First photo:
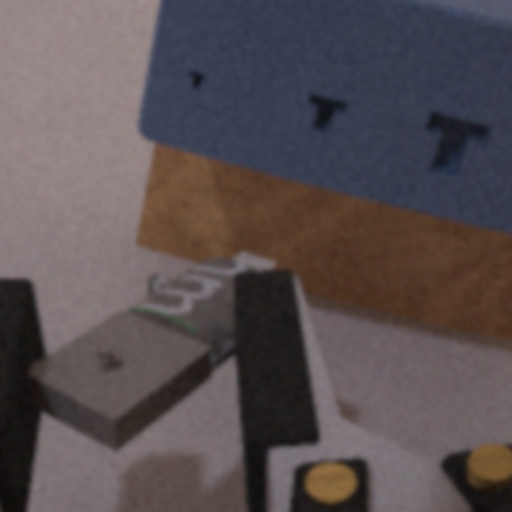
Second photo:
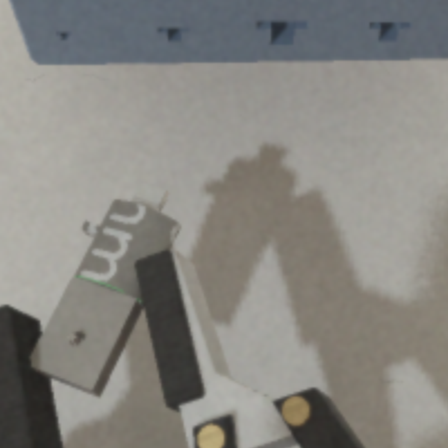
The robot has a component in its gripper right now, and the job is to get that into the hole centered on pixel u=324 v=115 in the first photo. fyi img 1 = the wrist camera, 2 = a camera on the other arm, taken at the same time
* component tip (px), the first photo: (260, 273)
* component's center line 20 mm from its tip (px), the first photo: (174, 336)
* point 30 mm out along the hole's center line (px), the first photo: (303, 212)
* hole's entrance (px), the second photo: (174, 34)
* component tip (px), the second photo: (158, 191)
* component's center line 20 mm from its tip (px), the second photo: (112, 283)
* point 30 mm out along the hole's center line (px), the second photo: (170, 177)
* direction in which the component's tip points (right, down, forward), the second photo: [0.37, -0.79, 0.48]
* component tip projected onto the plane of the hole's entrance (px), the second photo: (161, 64)
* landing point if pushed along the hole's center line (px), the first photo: (286, 178)
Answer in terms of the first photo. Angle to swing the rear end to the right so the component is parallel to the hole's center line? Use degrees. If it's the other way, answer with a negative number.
24
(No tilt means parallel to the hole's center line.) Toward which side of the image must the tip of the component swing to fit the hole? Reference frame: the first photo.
Left
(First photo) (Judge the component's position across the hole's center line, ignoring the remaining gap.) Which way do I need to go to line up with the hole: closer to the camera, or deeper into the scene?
Closer to the camera.
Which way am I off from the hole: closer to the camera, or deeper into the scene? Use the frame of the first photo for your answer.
Deeper into the scene.
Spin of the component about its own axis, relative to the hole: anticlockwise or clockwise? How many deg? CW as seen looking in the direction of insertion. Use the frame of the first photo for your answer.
13° anticlockwise
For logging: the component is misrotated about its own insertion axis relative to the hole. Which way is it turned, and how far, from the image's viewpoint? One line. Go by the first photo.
counterclockwise 13 degrees
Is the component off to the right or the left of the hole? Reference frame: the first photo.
It's off to the left.
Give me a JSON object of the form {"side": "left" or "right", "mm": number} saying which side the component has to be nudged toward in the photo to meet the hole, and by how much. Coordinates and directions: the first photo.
{"side": "right", "mm": 3.7}
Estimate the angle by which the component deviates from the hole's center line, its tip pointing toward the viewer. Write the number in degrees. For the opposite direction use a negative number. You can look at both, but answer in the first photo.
-1
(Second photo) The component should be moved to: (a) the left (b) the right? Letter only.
b
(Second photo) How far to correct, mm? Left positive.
-2.3 mm
